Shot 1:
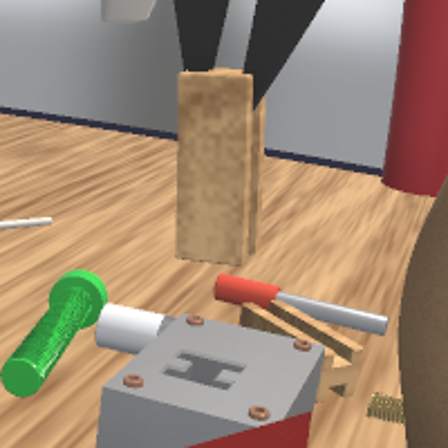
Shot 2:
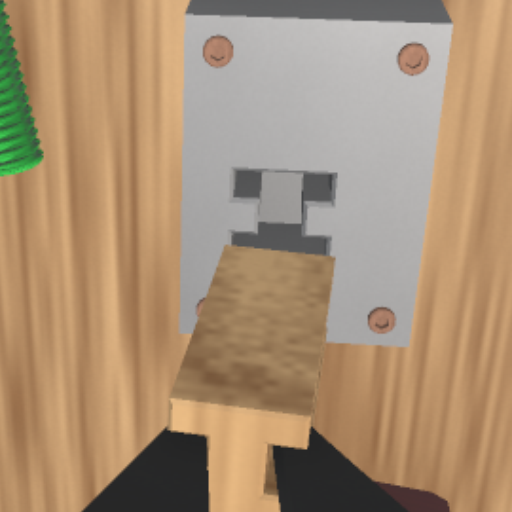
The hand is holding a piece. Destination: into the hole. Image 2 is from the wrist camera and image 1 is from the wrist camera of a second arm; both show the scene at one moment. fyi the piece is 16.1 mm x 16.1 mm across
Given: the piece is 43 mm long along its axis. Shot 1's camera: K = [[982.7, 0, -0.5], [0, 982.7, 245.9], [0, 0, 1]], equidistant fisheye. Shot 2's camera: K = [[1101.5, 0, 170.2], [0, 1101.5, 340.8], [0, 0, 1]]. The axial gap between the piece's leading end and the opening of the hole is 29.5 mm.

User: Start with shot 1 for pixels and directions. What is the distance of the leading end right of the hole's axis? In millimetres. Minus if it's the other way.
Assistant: -0.2
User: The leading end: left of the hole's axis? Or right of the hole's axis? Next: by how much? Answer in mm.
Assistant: Left, 0.2 mm
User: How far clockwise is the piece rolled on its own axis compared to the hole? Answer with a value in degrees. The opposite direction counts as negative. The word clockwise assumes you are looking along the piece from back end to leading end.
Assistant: 1
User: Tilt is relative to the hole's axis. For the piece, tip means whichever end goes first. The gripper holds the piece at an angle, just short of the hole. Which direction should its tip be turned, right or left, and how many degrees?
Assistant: Left, 5 degrees
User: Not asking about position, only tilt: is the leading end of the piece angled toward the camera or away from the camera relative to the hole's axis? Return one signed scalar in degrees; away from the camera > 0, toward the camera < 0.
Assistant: -1
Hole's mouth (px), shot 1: (203, 368)
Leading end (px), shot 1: (218, 254)
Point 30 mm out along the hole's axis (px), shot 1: (219, 252)
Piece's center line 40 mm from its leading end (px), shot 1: (223, 85)
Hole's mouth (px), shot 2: (280, 219)
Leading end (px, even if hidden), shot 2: (275, 298)
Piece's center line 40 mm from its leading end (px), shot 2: (238, 451)
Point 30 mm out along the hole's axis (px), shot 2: (276, 299)
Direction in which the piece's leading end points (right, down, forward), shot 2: [0.19, -0.49, 0.85]
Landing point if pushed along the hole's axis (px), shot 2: (279, 219)
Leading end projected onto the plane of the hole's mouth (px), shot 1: (202, 368)
